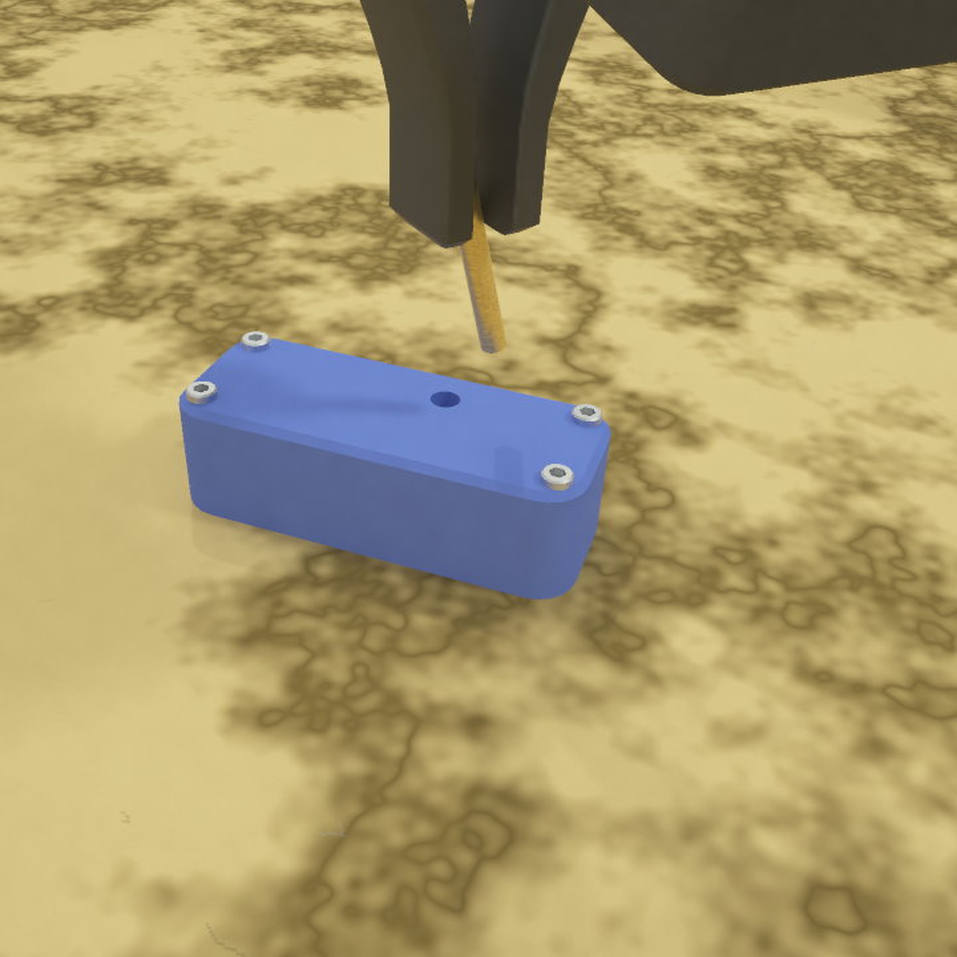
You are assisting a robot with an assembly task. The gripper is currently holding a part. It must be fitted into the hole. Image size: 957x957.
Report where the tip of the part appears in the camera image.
(493, 344)
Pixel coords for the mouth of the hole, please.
(445, 399)
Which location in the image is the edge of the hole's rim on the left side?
(430, 398)
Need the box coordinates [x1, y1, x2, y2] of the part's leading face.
[480, 335, 506, 353]
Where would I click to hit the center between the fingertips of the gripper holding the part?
(463, 225)
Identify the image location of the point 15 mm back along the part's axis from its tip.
(480, 278)
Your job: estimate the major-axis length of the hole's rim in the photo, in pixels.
30
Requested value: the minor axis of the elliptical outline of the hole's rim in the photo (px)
16
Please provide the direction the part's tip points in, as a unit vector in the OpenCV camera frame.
[0.15, 0.67, 0.73]
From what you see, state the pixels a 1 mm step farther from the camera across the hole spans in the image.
2.7
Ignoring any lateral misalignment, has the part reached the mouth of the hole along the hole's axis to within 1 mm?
No
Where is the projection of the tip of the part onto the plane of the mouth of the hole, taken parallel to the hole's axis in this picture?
(488, 421)
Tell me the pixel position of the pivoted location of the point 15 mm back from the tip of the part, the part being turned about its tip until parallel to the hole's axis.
(498, 268)
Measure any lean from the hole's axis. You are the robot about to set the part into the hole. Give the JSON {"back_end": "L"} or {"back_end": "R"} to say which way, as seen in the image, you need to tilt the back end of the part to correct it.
{"back_end": "R"}
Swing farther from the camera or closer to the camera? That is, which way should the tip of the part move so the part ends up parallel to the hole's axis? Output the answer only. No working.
Closer
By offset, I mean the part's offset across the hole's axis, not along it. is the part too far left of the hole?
no
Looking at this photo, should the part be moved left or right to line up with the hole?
It should be moved left.
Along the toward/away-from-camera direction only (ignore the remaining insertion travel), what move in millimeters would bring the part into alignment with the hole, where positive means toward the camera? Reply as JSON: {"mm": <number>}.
{"mm": -7}
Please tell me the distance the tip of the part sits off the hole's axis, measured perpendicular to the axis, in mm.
11
